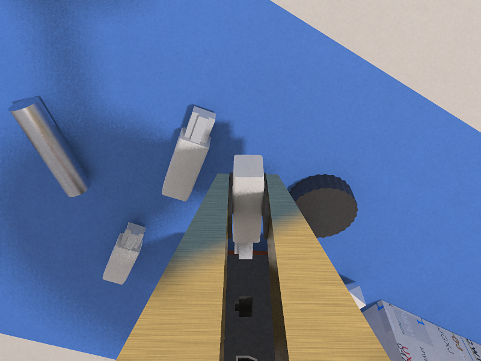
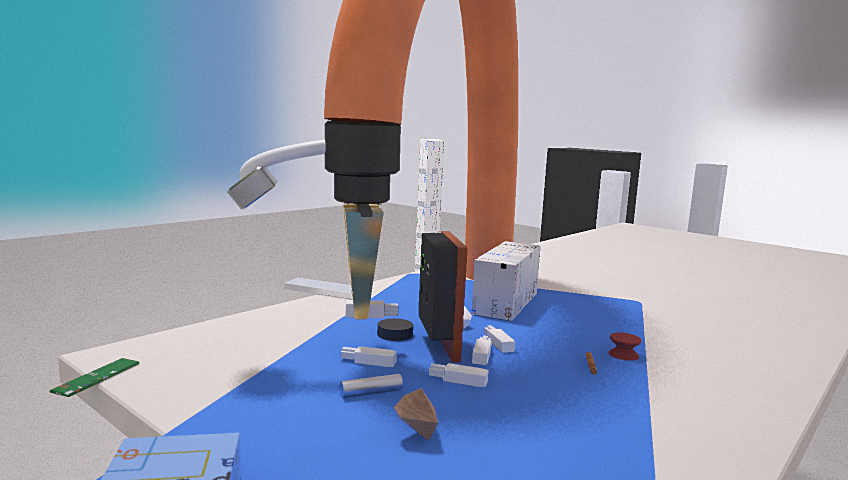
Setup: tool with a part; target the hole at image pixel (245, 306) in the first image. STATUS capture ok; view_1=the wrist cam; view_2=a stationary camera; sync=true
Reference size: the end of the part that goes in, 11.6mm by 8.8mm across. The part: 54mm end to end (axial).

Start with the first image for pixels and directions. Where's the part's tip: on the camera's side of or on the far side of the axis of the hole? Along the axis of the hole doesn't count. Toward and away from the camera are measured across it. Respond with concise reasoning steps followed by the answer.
The first image: tip at (245, 250), hole at (245, 306)
The second image: tip at (397, 309), hole at (426, 297)
Let g be the gap along the axis, d the offset away from the first image's camera, and s the offset to the right in the first image
s ≈ -1.4 mm
In the first image it looks 26.8 mm out along the axis: 0.53 g + 0.85 d + 0.01 s = 26.8
In the second image it looks 30.3 mm out along the axis: 0.98 g + 0.06 d + 0.17 s = 30.3
Solving: g = 30.4 mm, d = 12.6 mm
So: Far side
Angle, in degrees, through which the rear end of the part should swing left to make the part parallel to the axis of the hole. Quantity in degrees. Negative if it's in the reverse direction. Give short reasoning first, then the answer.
Tip at (245, 250)
50 mm back along its center line: (248, 174)
If it were straight, that would be at (248, 171)
The difference has a component of 0.2 px right
At about 2.39 px/mm, that's 0.2 / 2.39 = 0.1 mm
Its rear end leans asin(0.1 / 50) = 0° that way
So: 0
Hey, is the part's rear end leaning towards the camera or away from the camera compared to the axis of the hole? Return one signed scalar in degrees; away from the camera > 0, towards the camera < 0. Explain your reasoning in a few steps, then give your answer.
If it were straight, the part would be seen about 40° from end-on
It's seen about 39° from end-on
Its rear end leans 40 - 39 = 1° towards the camera, so its tip points away from the camera
So: -1
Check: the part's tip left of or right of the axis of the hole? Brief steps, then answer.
Tip at (245, 250), hole at (245, 306)
Gap along the axis ≈ 30.3 mm
Pushed straight in, it lands at (244, 285)
Its miss has a component of 2.5 px left
Scale that way ≈ 1.82 px/mm
Offset = 2.5 / 1.82 = 1.4 mm
So: Left
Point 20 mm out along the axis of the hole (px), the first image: (246, 283)
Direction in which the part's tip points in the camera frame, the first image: [-0.01, 0.77, 0.64]
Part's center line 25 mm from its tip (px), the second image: (373, 309)
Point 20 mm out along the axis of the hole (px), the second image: (407, 297)
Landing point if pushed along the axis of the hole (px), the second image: (426, 309)
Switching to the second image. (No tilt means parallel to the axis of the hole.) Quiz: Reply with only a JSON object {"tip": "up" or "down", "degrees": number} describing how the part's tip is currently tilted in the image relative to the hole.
{"tip": "down", "degrees": 2}
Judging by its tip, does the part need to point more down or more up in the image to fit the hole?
up
